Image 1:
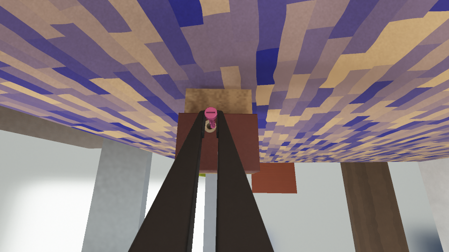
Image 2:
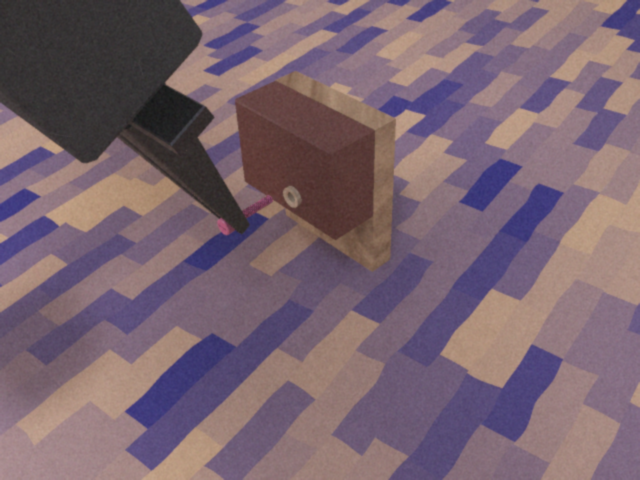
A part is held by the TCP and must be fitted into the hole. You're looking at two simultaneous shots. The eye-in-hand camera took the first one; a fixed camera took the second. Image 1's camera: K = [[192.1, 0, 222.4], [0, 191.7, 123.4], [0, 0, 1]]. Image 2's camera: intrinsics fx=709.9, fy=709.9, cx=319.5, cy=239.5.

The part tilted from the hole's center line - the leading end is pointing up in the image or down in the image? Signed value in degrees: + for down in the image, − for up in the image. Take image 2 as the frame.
-1
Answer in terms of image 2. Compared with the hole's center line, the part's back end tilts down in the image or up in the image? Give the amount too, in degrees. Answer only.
1 deg down
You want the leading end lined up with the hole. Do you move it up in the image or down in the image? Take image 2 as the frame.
Down
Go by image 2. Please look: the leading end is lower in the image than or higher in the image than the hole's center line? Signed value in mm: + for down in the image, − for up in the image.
-4.1
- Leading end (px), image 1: (212, 126)
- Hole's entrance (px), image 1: (209, 125)
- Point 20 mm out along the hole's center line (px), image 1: (208, 117)
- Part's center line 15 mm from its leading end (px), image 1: (211, 119)
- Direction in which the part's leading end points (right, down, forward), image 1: [0.00, 0.31, 0.95]
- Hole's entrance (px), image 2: (290, 197)
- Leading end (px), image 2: (270, 198)
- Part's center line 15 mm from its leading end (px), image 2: (244, 214)
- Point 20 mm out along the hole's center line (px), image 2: (256, 217)
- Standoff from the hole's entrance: 9.3 mm
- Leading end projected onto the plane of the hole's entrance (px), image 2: (285, 190)
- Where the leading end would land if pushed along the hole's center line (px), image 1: (213, 129)
